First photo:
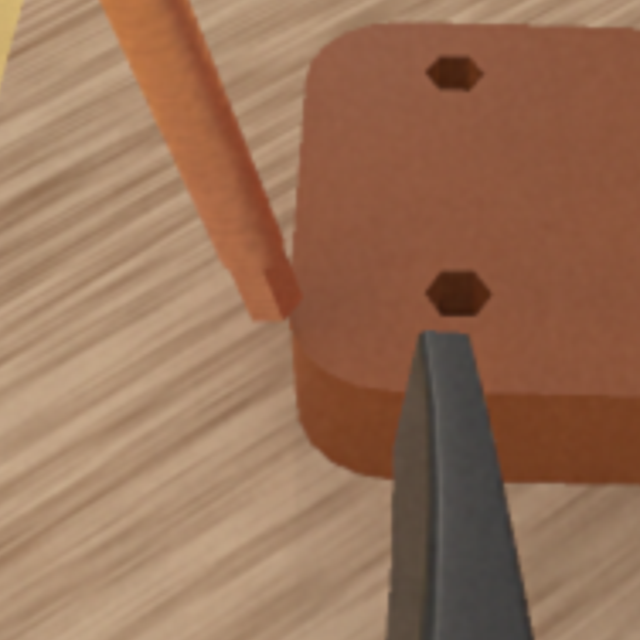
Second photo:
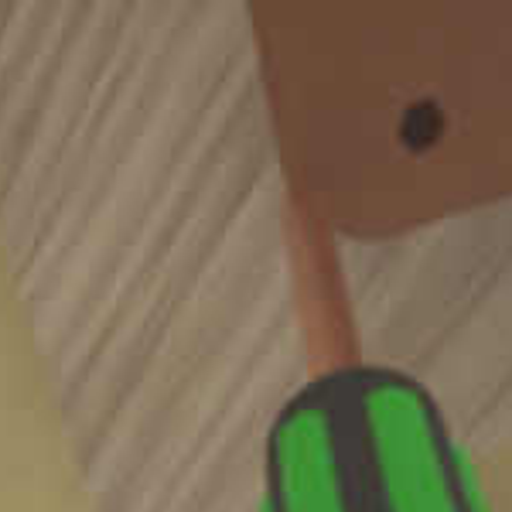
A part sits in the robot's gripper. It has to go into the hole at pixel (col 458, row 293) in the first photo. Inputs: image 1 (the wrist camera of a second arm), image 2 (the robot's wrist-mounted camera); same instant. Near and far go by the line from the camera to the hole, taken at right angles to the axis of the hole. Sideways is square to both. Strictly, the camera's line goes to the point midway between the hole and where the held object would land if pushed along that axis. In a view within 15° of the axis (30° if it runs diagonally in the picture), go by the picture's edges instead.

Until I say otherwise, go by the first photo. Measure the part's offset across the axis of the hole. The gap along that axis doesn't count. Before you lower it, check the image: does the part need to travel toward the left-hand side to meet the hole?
No

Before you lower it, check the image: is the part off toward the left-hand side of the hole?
Yes

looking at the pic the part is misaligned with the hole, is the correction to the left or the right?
to the right

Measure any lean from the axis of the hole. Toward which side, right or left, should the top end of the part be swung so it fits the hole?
right

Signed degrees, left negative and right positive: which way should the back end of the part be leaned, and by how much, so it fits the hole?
+9°

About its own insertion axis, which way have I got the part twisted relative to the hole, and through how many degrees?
Clockwise, through 6 degrees.

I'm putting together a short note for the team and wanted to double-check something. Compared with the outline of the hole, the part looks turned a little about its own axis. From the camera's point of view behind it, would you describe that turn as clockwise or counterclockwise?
Clockwise

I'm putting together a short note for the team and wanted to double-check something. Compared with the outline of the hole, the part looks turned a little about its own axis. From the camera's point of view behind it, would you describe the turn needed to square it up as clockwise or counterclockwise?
Counterclockwise

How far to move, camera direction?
3.2 mm away from the camera.

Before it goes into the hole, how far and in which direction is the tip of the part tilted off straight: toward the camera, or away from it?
7° away from the camera
